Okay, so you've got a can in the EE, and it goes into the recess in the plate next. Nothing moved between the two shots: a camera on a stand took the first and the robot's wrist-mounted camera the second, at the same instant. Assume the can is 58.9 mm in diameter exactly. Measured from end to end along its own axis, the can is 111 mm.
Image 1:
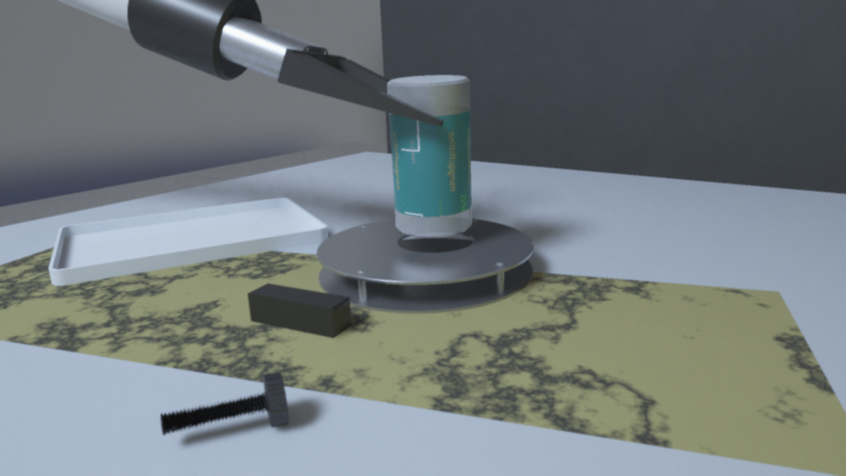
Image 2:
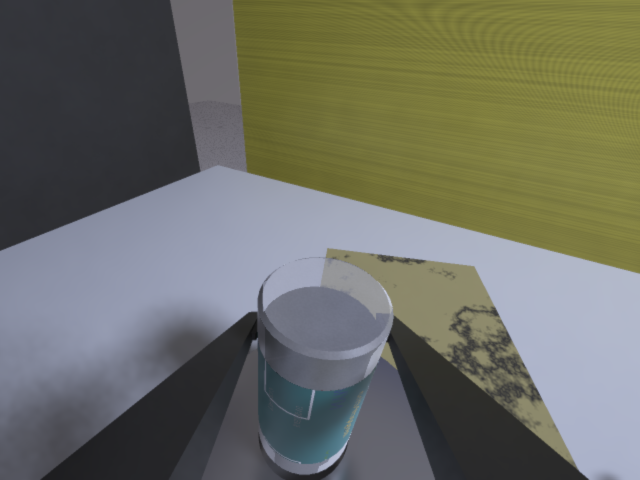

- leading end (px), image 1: (434, 225)
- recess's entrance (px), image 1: (435, 240)
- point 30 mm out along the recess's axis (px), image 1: (434, 203)
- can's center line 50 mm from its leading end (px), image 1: (431, 162)
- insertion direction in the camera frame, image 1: [0.03, 0.96, 0.29]
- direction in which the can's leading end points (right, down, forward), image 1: [0.04, 0.94, 0.34]
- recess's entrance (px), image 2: (304, 427)
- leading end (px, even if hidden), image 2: (304, 419)
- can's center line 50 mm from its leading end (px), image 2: (312, 375)
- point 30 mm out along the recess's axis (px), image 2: (305, 404)
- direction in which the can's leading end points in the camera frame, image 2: [-0.12, 0.83, 0.55]
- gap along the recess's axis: 12.2 mm
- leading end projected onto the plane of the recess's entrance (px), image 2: (304, 428)
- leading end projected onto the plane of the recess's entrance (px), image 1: (434, 240)
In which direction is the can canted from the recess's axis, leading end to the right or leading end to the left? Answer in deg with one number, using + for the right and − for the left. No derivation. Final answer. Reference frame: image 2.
-3
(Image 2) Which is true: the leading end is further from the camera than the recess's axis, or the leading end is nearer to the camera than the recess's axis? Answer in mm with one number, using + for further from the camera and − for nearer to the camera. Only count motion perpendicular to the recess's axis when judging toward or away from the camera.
-0.8
